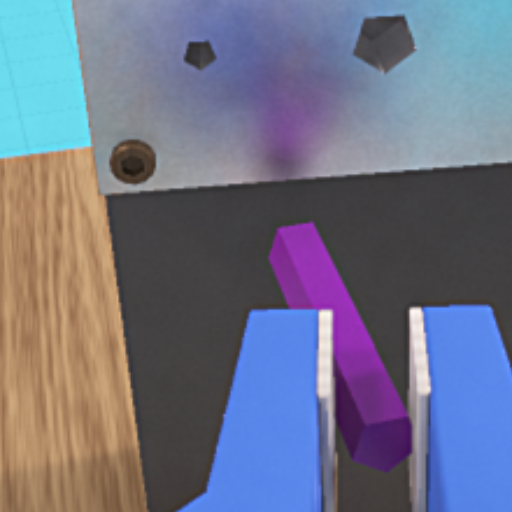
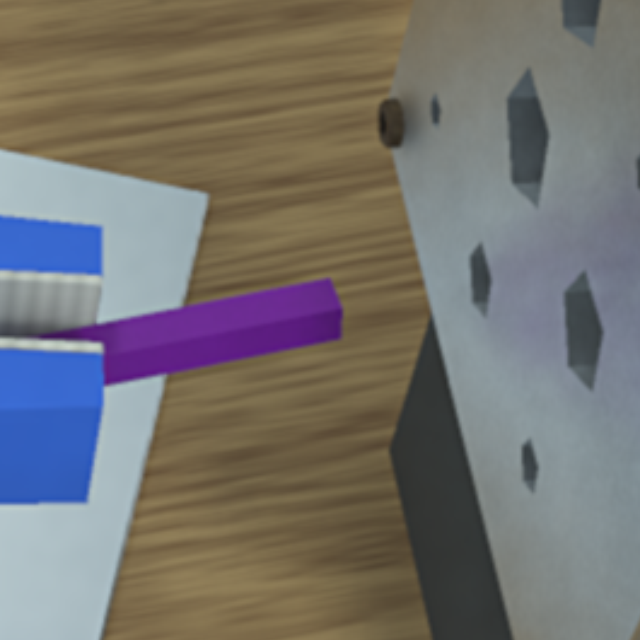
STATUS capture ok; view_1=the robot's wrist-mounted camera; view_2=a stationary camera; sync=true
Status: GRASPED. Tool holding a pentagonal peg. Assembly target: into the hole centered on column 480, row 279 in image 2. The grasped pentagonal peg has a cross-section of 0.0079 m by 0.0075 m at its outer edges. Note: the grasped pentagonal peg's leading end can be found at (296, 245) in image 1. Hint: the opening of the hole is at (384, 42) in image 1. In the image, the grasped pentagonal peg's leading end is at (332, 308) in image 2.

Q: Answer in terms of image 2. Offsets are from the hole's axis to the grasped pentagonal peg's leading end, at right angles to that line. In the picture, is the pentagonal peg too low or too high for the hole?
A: It's too low in the picture.
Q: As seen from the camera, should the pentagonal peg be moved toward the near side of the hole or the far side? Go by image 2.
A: near
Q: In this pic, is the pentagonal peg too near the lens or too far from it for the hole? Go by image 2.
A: Too far
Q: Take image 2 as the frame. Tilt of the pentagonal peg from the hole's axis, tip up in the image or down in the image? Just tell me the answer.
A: up
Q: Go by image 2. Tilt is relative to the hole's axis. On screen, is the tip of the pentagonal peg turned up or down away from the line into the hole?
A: up
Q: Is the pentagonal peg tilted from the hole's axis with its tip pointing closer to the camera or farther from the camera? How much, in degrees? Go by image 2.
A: farther, 4°
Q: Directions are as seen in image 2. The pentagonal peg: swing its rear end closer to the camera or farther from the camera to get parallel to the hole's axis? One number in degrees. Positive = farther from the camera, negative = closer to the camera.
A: +4
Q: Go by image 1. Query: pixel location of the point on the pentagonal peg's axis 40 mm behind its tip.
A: (384, 437)
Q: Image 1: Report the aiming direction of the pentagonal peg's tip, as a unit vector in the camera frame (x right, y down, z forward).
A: [-0.28, -0.46, 0.84]
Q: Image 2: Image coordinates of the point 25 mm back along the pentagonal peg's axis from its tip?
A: (143, 346)
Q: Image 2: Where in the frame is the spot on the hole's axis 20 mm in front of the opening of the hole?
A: (310, 290)
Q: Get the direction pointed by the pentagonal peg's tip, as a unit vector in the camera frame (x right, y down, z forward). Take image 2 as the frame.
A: [0.97, -0.19, 0.16]
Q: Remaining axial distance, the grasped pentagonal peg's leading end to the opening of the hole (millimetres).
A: 11.1 mm
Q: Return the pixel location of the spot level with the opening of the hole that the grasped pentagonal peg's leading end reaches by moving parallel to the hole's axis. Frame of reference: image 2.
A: (418, 303)
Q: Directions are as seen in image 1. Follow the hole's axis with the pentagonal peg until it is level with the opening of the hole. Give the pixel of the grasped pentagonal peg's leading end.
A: (289, 205)
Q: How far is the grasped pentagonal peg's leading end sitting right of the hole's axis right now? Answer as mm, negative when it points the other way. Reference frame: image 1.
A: -19.2
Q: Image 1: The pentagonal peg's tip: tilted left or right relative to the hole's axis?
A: left
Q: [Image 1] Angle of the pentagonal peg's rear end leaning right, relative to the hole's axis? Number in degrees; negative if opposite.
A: +8
